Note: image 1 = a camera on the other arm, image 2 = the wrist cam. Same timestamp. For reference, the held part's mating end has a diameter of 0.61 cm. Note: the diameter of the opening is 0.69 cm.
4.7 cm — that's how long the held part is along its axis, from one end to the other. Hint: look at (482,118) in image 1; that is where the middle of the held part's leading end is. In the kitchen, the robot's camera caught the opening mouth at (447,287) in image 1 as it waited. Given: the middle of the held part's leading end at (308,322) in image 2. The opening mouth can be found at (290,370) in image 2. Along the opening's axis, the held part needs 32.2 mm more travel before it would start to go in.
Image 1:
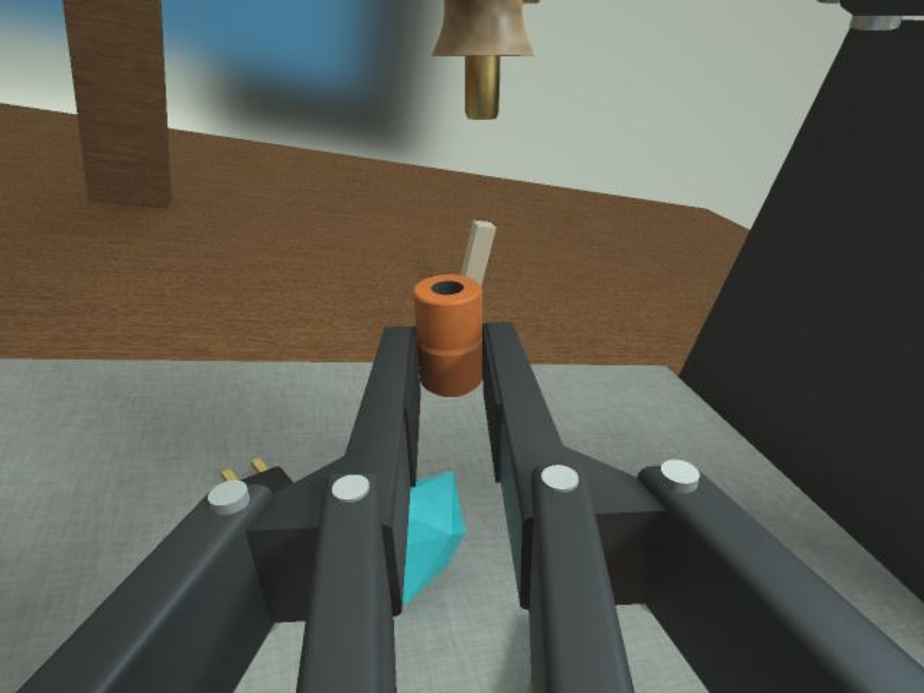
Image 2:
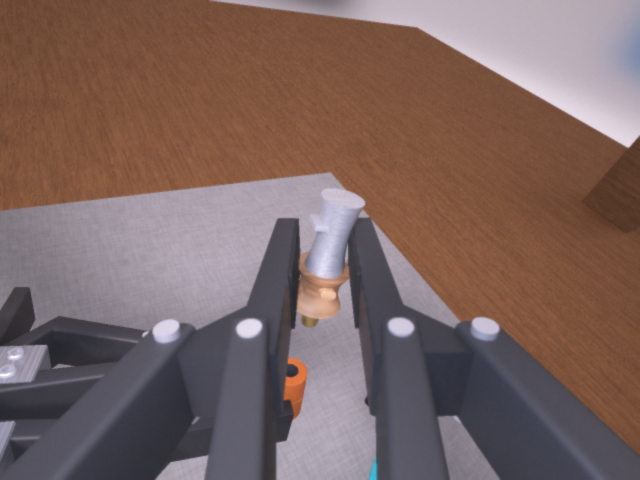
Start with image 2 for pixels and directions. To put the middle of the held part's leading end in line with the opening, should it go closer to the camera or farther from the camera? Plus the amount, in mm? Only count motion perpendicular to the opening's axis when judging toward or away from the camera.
Farther, 6.5 mm

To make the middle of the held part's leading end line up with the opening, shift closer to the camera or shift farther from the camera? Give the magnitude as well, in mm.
Farther, 6.5 mm
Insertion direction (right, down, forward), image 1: [0.03, 0.85, 0.53]
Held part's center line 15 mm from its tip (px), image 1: (483,20)
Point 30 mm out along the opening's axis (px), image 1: (440,134)

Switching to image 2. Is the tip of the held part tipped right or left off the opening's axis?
Left
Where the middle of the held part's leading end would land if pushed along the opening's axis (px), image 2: (297,385)
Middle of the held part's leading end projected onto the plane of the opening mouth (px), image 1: (482,283)
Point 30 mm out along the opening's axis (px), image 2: (299,313)
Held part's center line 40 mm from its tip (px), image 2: (336,220)

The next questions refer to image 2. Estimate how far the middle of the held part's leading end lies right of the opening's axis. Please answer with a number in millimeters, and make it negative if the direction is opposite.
3.9
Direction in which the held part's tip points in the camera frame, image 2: [-0.22, 0.84, 0.49]

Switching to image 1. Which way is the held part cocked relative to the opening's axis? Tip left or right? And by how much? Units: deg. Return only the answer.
Left, 1°
